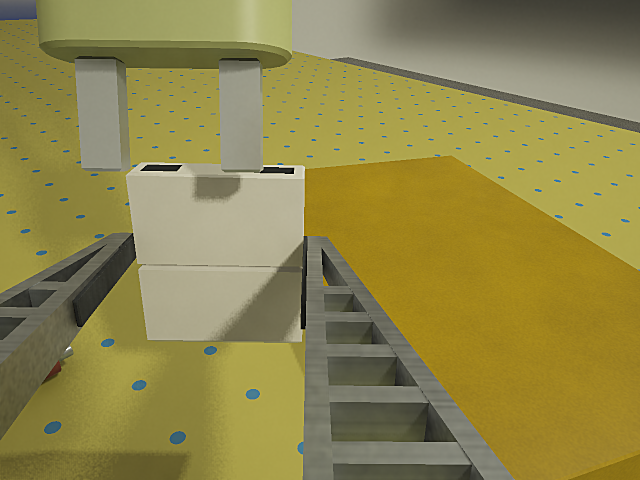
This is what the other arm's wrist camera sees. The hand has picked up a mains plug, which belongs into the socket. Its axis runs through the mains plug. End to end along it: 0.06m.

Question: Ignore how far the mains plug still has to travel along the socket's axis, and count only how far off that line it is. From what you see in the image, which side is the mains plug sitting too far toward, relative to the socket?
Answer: The left
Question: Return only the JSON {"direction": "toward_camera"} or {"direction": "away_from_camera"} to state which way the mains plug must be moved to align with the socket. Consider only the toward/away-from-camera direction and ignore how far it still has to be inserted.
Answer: {"direction": "away_from_camera"}
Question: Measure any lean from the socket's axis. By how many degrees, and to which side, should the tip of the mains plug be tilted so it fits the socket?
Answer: 2° to the right
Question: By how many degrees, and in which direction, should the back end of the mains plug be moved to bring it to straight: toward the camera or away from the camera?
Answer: 14°, toward the camera
